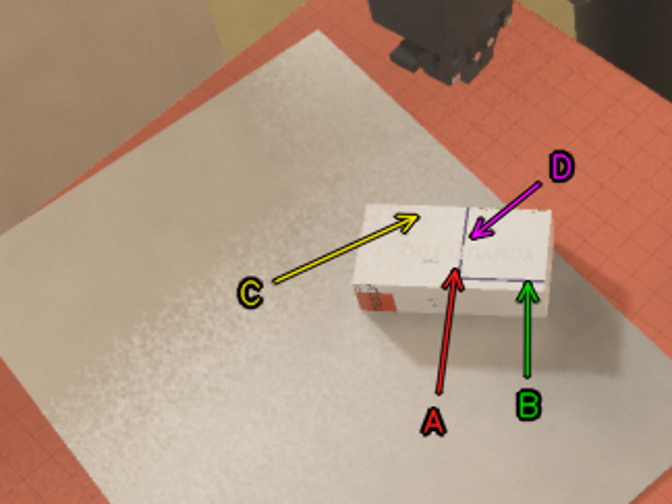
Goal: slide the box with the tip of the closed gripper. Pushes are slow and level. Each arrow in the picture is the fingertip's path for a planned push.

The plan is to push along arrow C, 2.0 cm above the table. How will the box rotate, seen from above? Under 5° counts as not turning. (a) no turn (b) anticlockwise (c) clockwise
c
